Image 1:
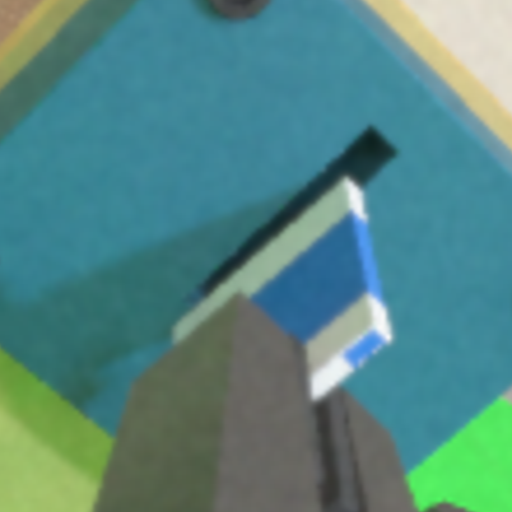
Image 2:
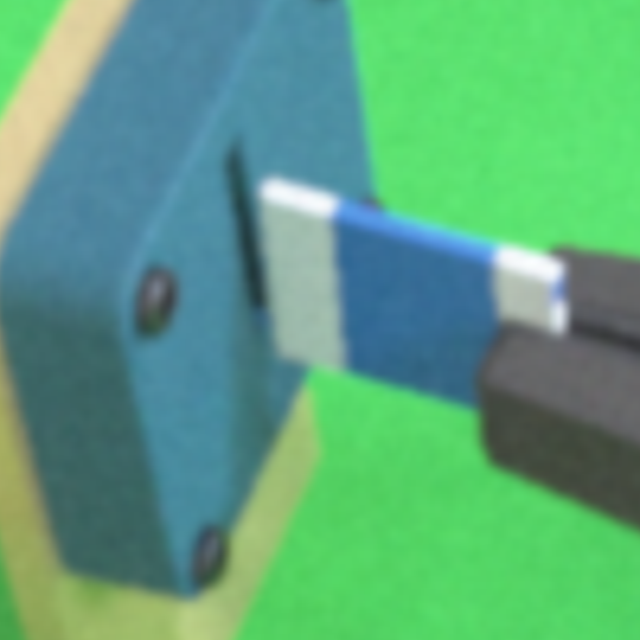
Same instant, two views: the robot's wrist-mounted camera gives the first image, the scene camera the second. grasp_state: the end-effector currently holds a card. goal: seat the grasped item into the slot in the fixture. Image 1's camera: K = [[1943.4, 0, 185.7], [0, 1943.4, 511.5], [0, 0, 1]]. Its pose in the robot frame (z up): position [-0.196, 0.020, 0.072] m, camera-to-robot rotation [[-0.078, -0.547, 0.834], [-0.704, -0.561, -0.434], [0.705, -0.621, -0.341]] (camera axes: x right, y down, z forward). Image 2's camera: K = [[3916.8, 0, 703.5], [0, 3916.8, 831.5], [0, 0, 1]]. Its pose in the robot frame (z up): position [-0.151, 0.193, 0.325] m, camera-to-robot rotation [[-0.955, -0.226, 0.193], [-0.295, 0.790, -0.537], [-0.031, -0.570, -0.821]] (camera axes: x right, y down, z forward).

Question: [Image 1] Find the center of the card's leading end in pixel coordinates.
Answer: [264, 260]
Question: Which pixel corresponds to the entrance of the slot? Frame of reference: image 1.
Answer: [290, 228]
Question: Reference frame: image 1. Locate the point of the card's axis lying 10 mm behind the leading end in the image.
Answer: [269, 304]
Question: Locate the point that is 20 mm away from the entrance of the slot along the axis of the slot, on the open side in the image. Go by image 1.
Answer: [316, 318]
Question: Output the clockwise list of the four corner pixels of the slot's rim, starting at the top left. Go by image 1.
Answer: [185, 299], [370, 126], [399, 154], [214, 324]
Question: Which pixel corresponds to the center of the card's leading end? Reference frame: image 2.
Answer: [271, 269]
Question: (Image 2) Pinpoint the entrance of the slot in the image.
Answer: [248, 237]
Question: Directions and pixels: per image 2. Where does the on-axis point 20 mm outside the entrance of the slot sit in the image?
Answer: [431, 276]
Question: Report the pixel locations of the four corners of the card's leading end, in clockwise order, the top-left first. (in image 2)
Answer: [267, 180], [284, 340], [276, 354], [258, 194]
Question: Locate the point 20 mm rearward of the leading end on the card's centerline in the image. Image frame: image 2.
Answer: [450, 320]
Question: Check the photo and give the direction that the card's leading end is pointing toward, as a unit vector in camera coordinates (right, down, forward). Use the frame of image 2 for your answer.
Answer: [-0.94, -0.29, 0.19]
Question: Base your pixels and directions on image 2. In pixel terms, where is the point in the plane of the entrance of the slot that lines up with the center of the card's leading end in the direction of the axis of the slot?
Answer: [252, 264]
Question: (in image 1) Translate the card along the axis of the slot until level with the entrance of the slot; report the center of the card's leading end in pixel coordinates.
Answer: [262, 250]
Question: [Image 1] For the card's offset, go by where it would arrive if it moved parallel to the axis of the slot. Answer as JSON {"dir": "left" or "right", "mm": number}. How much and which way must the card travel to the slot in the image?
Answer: {"dir": "right", "mm": 3.4}
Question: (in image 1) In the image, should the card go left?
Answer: No
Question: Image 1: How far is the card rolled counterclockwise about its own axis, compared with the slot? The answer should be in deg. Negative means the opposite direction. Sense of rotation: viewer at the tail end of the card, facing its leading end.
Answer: -1
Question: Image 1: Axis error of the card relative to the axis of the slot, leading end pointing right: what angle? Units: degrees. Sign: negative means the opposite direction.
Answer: +4
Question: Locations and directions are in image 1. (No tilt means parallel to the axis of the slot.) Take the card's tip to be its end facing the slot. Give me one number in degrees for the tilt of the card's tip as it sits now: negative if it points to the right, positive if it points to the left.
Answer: -4°
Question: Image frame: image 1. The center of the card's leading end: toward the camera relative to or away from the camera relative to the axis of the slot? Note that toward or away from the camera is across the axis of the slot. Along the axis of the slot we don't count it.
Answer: Away
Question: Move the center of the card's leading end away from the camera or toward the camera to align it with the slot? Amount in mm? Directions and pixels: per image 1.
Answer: Toward, 1.6 mm
